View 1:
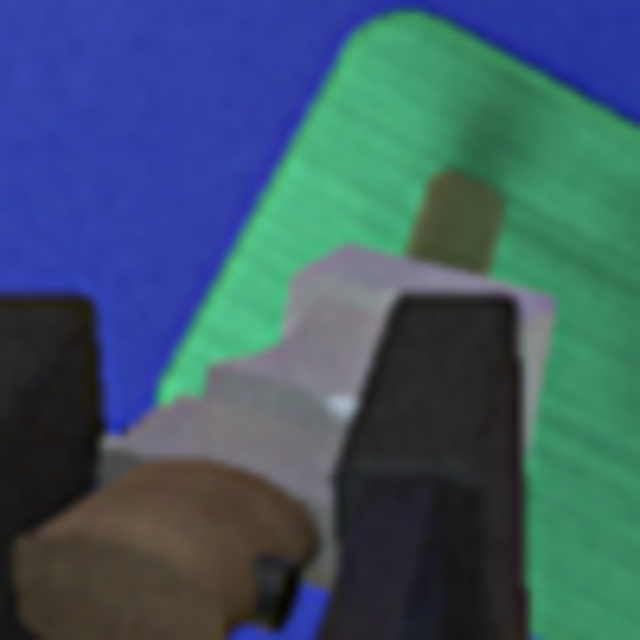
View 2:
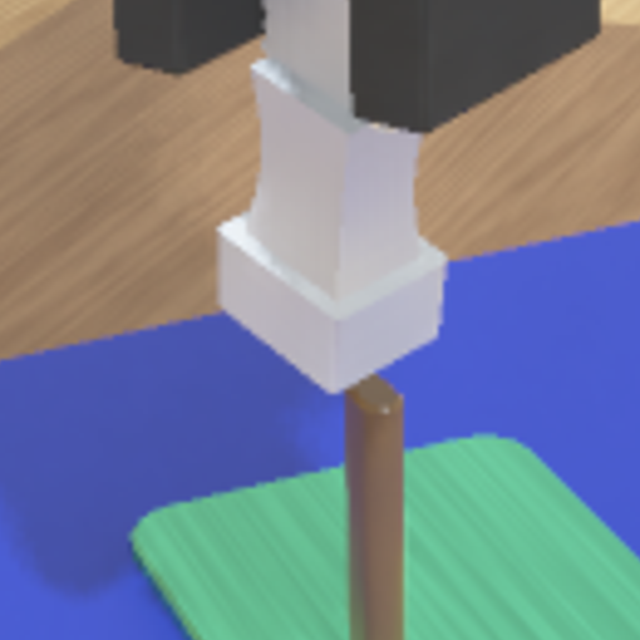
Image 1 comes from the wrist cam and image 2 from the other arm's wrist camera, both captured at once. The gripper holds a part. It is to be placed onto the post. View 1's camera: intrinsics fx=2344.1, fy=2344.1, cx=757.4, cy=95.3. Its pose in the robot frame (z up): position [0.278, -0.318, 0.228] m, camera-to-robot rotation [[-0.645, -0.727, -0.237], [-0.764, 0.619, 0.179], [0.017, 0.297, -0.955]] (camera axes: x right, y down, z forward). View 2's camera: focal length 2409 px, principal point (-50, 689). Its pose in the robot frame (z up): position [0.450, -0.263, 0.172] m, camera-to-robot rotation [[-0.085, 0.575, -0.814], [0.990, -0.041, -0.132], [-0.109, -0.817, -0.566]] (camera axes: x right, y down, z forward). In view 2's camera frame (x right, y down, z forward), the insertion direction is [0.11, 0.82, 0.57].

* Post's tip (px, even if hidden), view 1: (417, 358)
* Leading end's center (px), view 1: (432, 354)
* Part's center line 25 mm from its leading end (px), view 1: (306, 451)
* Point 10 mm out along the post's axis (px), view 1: (401, 412)
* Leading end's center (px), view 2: (327, 319)
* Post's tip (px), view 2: (374, 389)
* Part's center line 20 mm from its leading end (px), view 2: (338, 150)
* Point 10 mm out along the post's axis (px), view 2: (373, 297)
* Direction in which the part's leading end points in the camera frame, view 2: [0.07, 0.65, 0.76]
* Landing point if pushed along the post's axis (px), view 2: (328, 399)
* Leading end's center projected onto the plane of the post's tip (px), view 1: (445, 310)
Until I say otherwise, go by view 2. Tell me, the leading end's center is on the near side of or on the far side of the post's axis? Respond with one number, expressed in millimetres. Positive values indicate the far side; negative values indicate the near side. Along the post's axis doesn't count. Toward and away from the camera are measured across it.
-1.8
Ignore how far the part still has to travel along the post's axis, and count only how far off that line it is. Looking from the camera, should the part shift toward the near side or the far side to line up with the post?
Far side
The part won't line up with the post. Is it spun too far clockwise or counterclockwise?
It's spun 19° too far counterclockwise.
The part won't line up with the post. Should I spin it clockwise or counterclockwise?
Spin it 19° clockwise.
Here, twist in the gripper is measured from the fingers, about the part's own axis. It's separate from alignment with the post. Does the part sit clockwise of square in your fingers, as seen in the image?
Yes
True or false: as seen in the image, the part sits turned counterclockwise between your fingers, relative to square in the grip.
False
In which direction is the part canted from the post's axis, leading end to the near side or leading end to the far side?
Far side
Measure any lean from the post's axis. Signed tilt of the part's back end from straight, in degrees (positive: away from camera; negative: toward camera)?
-14°
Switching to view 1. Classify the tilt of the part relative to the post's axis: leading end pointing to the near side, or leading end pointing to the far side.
Far side
